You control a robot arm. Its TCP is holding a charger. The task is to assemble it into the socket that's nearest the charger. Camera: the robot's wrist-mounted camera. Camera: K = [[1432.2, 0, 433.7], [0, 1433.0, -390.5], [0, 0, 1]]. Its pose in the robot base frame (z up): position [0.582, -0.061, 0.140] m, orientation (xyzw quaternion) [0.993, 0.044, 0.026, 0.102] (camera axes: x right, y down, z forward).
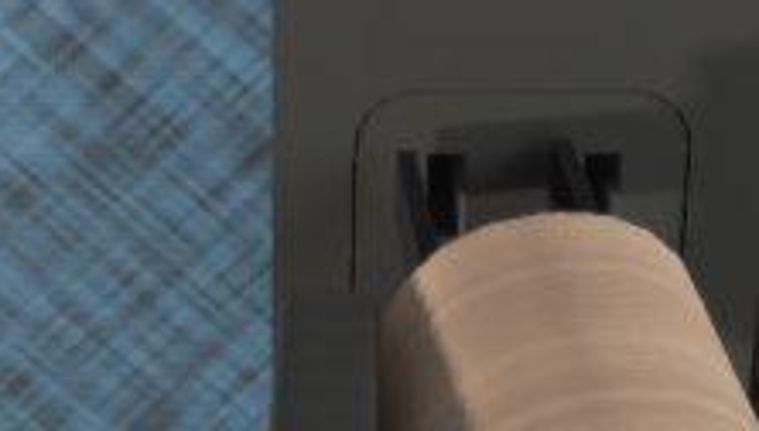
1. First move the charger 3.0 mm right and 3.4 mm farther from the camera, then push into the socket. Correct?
No. Tilt the charger's back end 6° left and 5° closer to the camera, pivoting on its tip. Then make that move, and push it straight in.
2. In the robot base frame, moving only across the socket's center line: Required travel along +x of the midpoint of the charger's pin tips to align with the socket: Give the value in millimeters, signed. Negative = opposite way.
3.6
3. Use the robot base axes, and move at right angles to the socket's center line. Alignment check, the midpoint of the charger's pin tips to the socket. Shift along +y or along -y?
-y
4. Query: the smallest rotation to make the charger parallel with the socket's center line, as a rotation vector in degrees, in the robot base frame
[-3, -7, 0]
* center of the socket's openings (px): (518, 253)
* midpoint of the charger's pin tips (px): (479, 229)
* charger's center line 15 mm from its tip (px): (519, 370)
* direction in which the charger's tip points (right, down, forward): [-0.16, -0.27, 0.95]
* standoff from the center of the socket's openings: 0.8 mm
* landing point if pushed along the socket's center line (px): (478, 222)
